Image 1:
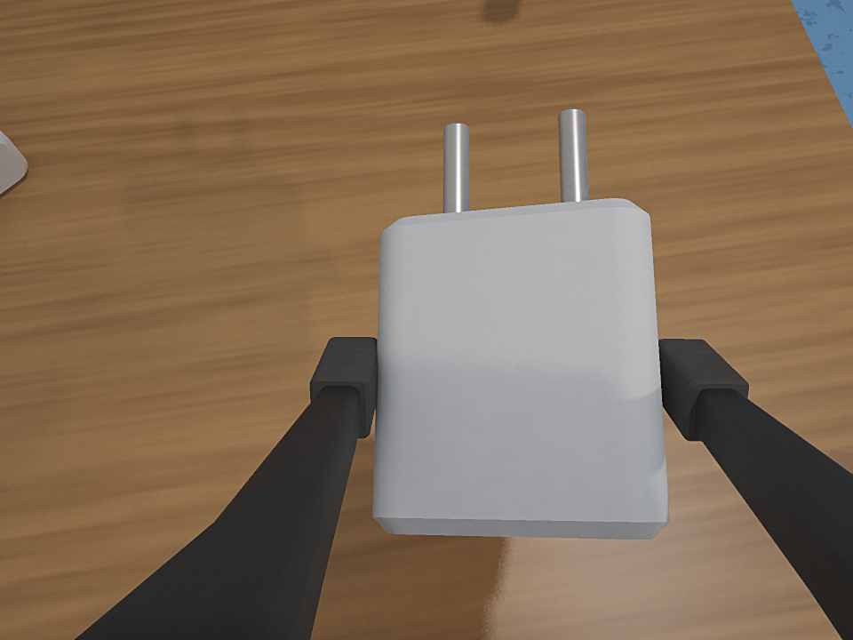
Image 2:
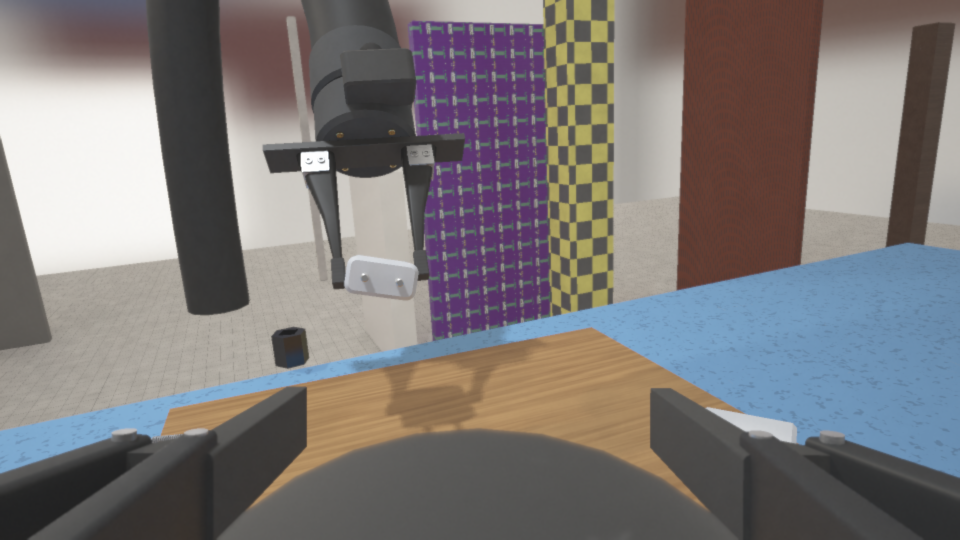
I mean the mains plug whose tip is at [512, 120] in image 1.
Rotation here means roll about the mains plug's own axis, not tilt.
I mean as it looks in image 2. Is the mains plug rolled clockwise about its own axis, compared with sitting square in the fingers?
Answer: yes
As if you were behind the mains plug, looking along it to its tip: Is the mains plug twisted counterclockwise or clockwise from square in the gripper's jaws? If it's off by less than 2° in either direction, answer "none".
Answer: counterclockwise
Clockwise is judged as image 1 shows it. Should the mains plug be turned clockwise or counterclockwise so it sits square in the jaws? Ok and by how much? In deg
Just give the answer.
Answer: clockwise, 14°
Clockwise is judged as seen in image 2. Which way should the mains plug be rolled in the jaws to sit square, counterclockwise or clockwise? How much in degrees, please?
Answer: counterclockwise, 14°
